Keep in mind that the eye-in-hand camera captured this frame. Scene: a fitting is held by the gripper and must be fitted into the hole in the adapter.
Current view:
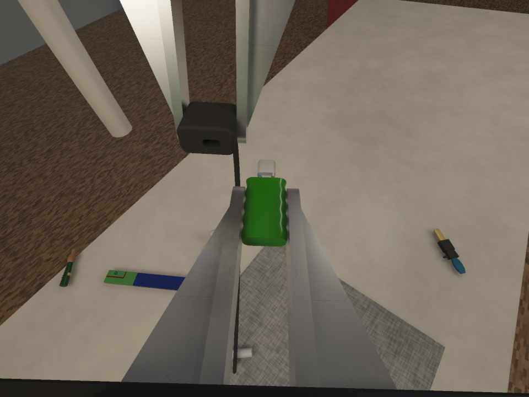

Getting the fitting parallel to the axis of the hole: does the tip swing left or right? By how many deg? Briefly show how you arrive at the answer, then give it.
Tip at [266, 162]
30 mm back along its center line: [265, 220]
If it were straight, that would be at [263, 217]
The difference has a component of 2.2 px right
At about 2.8 px/mm, that's 2.2 / 2.8 = 0.8 mm
Its tail end leans asin(0.8 / 30) = 2° that way, so its tip points left
Final answer: 2° right

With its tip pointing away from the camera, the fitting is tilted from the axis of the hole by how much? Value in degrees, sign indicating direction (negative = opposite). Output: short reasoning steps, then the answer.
Tip at [266, 162]
30 mm back along its center line: [265, 220]
If it were straight, that would be at [263, 217]
The difference has a component of 2.1 px farther from the camera
At about 1.75 px/mm, that's 2.1 / 1.75 = 1.2 mm
Its tail end leans asin(1.2 / 30) = 2° that way, so its tip points closer to the camera
Final answer: -2
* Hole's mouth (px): [211, 143]
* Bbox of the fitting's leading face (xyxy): [258, 159, 275, 165]
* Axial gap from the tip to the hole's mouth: 7.0 mm
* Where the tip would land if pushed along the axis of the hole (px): [267, 152]
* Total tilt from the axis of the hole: 3°
